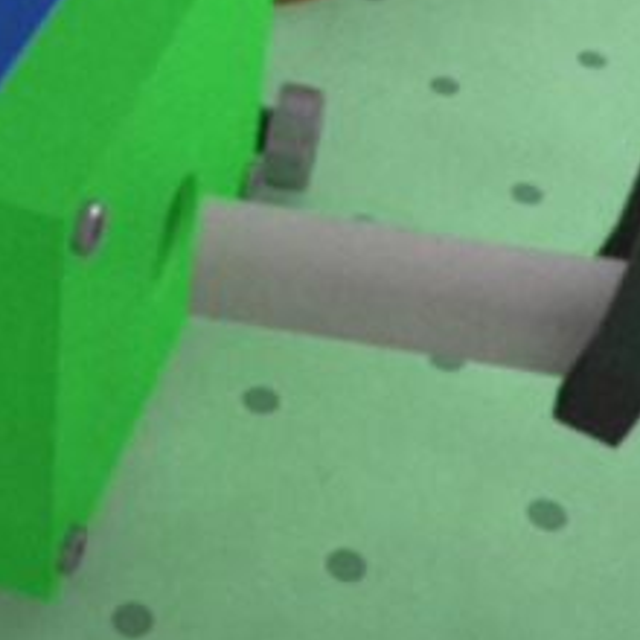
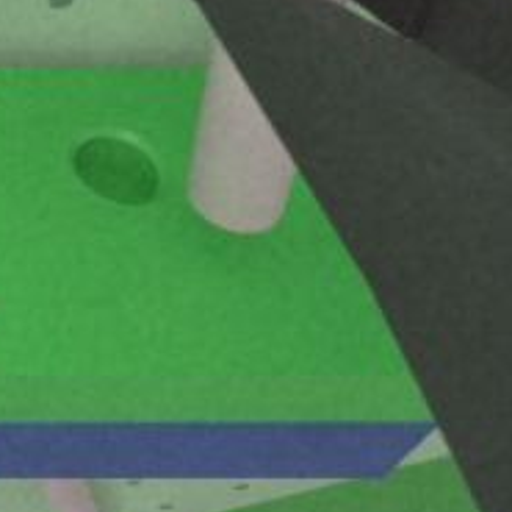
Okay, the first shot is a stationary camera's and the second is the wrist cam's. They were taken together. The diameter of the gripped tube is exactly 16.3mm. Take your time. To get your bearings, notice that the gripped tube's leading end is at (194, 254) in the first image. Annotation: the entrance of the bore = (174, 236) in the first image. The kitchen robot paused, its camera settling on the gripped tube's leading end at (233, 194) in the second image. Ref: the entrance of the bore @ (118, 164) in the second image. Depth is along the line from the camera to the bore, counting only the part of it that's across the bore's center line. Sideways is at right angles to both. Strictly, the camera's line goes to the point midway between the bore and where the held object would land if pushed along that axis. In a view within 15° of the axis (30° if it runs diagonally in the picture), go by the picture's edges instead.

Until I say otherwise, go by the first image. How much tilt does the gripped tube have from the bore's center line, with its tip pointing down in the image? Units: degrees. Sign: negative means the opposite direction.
6.9
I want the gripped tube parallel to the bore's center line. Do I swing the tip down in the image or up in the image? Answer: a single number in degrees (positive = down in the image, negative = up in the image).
-6.9
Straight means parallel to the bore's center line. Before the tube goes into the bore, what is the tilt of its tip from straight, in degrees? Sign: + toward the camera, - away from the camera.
+7.7°
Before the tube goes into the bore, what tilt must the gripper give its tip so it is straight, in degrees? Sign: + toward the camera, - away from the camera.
-7.7°
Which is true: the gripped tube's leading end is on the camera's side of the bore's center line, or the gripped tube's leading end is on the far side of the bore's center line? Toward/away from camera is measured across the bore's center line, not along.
camera's side
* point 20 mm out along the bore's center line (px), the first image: (305, 274)
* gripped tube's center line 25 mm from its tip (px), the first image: (379, 284)
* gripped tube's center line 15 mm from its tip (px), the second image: (246, 143)
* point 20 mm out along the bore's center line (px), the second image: (145, 98)
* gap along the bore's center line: 7.4 mm
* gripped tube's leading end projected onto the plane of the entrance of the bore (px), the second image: (220, 217)
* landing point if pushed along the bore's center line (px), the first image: (143, 239)
